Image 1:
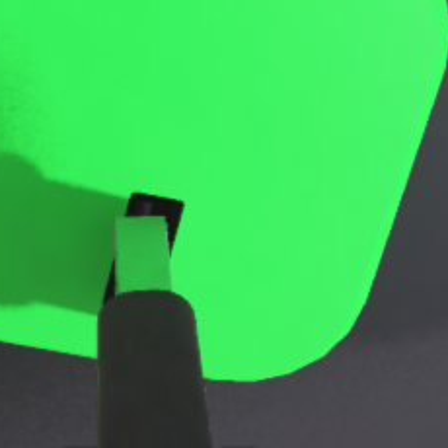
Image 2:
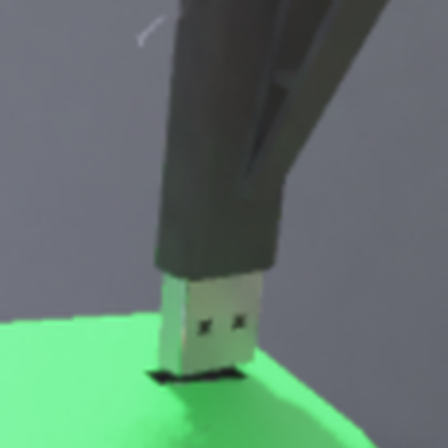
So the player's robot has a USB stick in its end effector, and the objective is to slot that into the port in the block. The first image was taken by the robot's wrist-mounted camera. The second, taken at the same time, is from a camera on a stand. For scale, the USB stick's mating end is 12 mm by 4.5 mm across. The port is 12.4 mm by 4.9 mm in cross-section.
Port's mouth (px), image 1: (142, 254)
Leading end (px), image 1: (139, 273)
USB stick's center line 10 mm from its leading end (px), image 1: (145, 349)
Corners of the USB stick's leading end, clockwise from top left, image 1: (113, 215), (165, 214), (165, 328), (115, 330)
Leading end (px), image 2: (205, 364)
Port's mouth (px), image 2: (196, 374)
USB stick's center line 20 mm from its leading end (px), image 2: (221, 201)
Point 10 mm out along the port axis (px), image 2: (205, 295)
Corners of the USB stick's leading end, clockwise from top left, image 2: (154, 365), (231, 352), (255, 363), (178, 377)
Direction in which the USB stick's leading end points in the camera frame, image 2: [-0.08, 0.90, 0.44]
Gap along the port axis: 1 mm
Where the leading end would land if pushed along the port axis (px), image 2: (204, 374)
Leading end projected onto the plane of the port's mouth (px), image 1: (139, 264)

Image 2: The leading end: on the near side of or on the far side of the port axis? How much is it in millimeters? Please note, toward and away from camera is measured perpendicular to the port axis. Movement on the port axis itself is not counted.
0 mm

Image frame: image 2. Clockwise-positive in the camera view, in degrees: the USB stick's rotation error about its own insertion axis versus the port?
-13°

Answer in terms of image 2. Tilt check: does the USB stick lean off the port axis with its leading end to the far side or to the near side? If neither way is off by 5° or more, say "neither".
neither

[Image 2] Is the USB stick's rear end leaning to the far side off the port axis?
Yes

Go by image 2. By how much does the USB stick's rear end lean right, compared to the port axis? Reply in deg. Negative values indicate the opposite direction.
-1

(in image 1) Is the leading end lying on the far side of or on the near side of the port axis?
Far side

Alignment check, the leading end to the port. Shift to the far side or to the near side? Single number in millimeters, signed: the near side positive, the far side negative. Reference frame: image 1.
1

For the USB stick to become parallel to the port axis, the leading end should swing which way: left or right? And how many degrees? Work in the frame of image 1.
2° right
